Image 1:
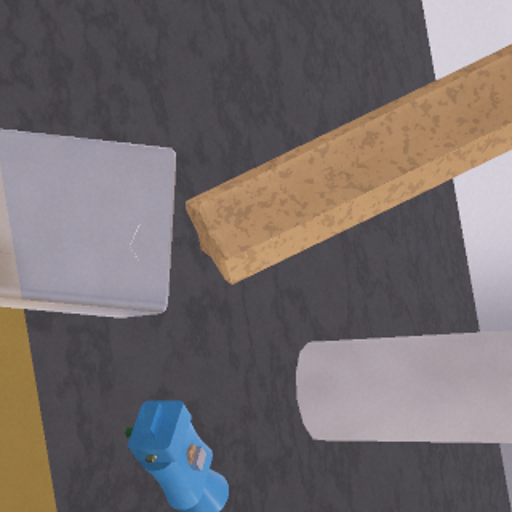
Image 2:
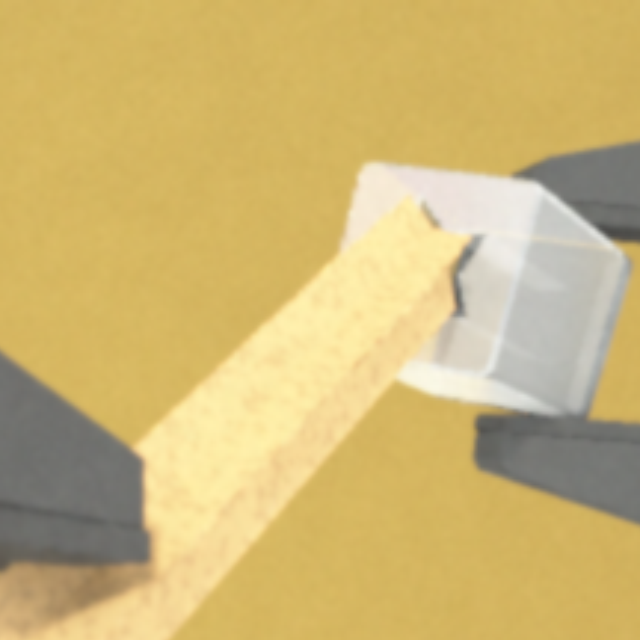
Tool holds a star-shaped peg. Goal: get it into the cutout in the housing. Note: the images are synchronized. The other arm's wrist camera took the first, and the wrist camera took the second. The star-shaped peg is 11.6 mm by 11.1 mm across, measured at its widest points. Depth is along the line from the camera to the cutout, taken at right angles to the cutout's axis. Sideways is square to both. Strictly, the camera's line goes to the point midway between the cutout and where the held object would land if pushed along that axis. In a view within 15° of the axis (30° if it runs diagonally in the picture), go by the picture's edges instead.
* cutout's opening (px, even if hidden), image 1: (147, 238)
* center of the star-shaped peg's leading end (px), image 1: (206, 240)
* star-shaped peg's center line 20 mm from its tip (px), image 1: (357, 168)
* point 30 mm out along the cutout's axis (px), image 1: (380, 262)
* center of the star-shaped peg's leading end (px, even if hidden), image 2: (415, 256)
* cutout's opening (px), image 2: (423, 267)
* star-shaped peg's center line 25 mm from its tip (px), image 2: (317, 357)
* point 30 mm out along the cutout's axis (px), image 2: (284, 187)
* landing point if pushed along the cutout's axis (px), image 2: (442, 272)
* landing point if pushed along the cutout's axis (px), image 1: (152, 235)
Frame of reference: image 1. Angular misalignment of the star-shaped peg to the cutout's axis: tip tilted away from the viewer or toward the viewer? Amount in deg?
5.2° away
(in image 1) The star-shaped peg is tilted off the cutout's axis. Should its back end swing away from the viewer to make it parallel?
yes
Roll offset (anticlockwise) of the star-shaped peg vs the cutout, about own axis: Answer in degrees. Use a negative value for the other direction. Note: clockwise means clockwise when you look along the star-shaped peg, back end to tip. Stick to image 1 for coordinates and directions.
-8.4
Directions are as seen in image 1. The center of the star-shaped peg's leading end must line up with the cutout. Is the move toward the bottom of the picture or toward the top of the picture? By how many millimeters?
0.5 mm down
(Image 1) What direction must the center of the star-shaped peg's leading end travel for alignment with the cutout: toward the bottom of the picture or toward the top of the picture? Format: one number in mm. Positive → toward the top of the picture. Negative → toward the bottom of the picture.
-0.5
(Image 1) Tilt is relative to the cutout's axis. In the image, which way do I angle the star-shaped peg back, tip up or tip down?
Tip up
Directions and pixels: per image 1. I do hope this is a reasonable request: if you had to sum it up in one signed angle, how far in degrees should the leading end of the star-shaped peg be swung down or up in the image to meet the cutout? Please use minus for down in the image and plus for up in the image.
+31.7°
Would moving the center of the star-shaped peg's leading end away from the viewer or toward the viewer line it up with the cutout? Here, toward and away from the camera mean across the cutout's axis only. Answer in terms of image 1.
away
